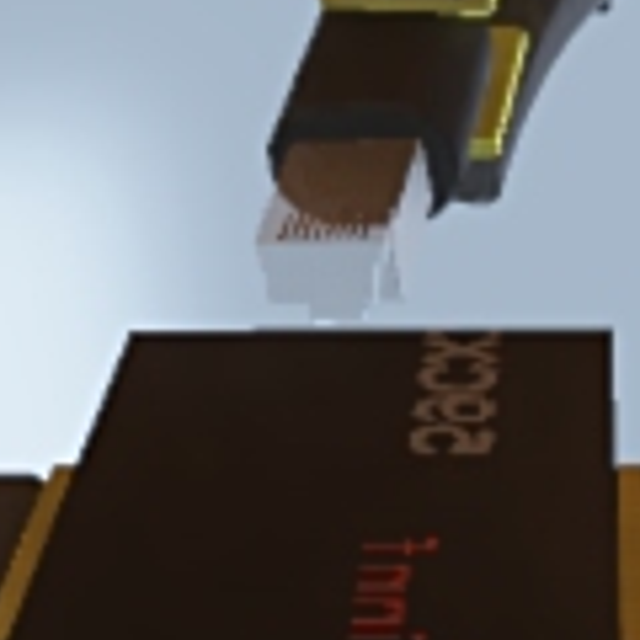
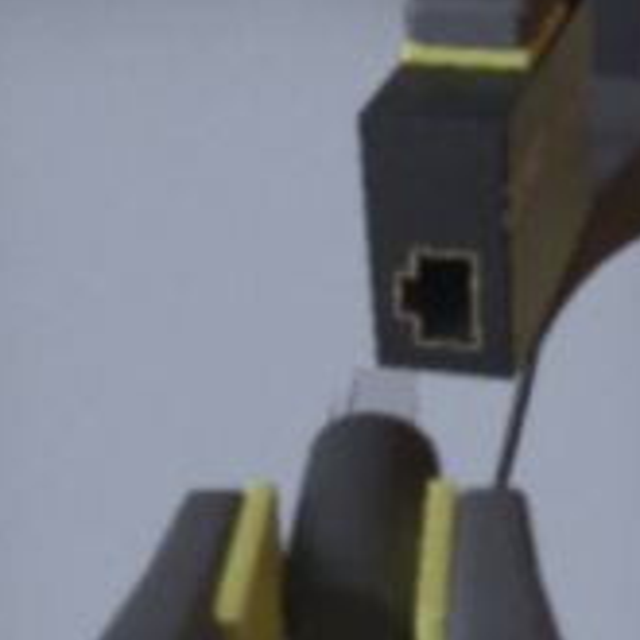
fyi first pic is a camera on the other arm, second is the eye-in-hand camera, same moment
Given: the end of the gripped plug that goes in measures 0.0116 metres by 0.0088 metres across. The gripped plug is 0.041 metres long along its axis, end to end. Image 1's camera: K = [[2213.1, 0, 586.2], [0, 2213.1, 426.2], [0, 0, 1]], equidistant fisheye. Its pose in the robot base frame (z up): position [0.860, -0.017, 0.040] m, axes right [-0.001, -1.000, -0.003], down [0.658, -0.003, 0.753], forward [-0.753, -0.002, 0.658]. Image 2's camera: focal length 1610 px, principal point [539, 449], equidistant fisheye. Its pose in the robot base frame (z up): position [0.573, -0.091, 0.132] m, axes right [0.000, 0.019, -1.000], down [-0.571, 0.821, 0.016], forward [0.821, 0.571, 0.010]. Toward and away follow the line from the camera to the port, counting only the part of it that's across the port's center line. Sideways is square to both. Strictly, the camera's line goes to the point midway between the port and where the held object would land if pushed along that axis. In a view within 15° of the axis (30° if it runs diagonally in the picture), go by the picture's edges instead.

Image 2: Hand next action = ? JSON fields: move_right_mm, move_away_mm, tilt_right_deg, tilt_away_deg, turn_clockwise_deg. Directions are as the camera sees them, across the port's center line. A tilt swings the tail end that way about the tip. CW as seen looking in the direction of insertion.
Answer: {"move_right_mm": -0.3, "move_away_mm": 0.1, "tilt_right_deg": -9, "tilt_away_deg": 12, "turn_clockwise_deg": -6}
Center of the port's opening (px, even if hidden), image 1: [291, 426]
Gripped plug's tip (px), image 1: [328, 273]
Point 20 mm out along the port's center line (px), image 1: [321, 306]
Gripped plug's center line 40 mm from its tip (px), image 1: [411, 21]
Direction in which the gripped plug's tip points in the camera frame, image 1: [-0.11, 0.66, -0.74]
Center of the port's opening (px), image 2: [445, 299]
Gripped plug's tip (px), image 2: [384, 416]
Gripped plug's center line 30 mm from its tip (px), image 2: [360, 569]
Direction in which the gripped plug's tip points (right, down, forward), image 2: [-0.01, -0.48, 0.88]
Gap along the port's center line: 25.7 mm
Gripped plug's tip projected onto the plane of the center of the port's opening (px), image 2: [447, 299]
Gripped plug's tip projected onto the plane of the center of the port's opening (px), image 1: [291, 422]
